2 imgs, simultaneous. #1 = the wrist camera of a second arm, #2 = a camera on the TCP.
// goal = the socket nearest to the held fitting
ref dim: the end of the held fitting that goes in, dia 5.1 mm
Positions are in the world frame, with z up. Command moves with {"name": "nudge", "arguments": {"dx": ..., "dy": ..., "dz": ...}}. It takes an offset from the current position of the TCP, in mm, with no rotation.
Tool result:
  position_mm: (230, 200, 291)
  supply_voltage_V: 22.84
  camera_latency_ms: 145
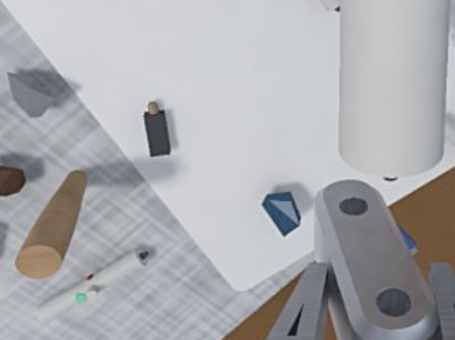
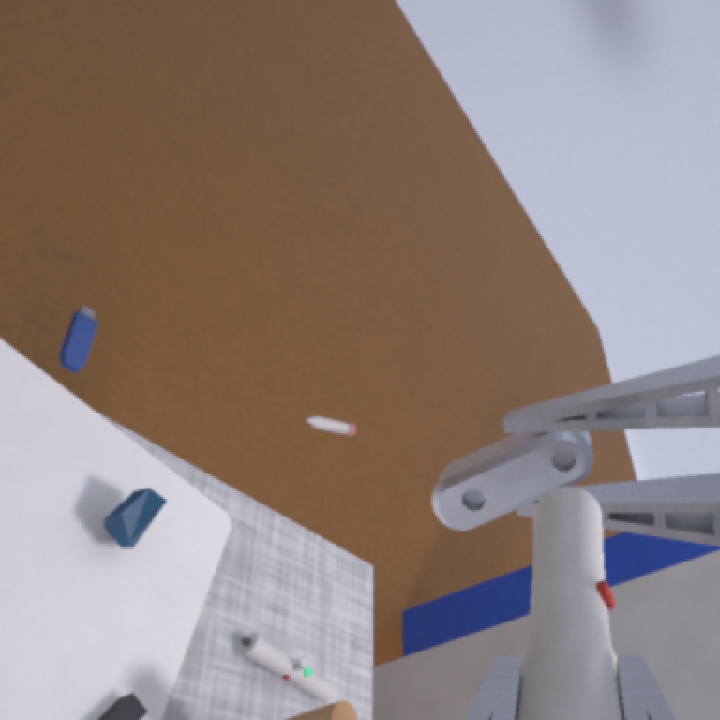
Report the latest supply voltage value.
22.84 V
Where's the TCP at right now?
(230, 200, 291)
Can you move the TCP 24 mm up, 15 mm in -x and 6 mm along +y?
{"name": "nudge", "arguments": {"dx": -15, "dy": 6, "dz": 24}}
